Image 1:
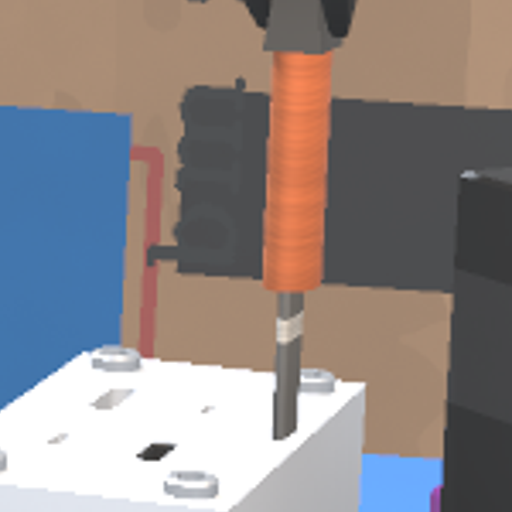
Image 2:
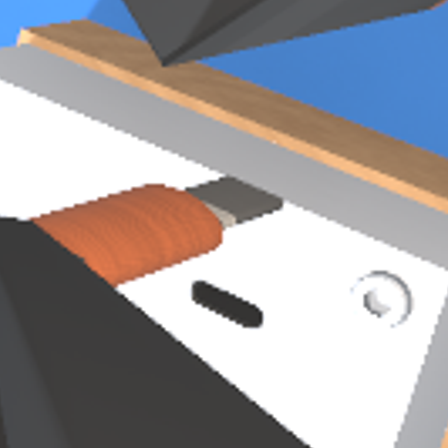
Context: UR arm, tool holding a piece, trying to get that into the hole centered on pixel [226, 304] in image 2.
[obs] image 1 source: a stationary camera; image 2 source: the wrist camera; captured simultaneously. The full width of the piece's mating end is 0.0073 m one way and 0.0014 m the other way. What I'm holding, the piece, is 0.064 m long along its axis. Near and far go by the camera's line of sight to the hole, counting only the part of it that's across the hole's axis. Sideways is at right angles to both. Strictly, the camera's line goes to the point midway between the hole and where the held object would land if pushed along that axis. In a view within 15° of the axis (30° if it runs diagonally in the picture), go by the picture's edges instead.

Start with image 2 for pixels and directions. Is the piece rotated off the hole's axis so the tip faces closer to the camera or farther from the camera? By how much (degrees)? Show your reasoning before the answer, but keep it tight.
Tip at (254, 192)
30 mm back along its center line: (101, 242)
If it were straight, that would be at (114, 242)
The difference has a component of 11.4 px farther from the camera
At about 9.27 px/mm, that's 11.4 / 9.27 = 1.2 mm
Its tail end leans asin(1.2 / 30) = 2° that way, so its tip points closer to the camera
So: 2 degrees closer
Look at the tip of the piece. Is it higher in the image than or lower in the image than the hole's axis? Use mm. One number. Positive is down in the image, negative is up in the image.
-9.8
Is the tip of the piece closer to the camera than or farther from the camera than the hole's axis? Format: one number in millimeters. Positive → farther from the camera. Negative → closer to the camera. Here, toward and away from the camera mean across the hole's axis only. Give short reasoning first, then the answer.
Image 2: tip at (254, 192), hole at (226, 304)
Image 1: tip at (284, 435), hole at (156, 451)
Let g be the gap along the axis, d the offset away from image 2's camera, and s the offset downward in image 2
s ≈ -9.8 mm
In image 2 it looks -8.0 mm out along the axis: 0.48 g + 0.88 d + 0.04 s = -8.0
In image 1 it looks 2.5 mm out along the axis: 0.97 g + 0.21 d - 0.12 s = 2.5
Solving: g = 3.7 mm, d = -10.6 mm
So: -10.6
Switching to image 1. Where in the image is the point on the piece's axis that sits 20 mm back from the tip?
(293, 252)
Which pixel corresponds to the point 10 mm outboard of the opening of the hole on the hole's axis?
(161, 361)
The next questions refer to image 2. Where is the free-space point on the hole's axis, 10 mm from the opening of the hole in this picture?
(184, 324)
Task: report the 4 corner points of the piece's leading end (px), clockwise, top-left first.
(225, 173), (286, 199), (282, 212), (222, 185)
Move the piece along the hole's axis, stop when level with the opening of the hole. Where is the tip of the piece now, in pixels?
(268, 187)
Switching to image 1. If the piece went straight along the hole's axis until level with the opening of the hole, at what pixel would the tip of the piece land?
(282, 467)
